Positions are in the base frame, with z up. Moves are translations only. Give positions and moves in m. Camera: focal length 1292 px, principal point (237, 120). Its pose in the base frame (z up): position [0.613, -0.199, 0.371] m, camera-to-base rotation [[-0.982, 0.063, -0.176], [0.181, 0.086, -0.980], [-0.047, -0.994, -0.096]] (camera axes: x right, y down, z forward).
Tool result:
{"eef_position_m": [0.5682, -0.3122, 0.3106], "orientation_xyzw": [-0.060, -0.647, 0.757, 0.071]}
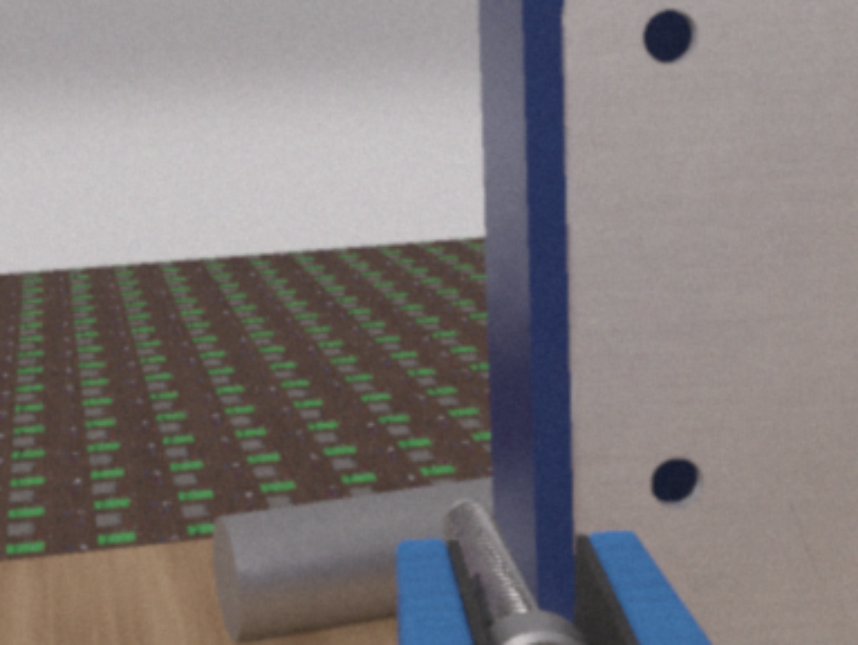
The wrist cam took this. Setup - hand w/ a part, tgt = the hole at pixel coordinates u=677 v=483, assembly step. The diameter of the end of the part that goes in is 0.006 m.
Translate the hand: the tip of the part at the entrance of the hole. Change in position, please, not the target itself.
[-0.0250, 0.0028, 0.0027]
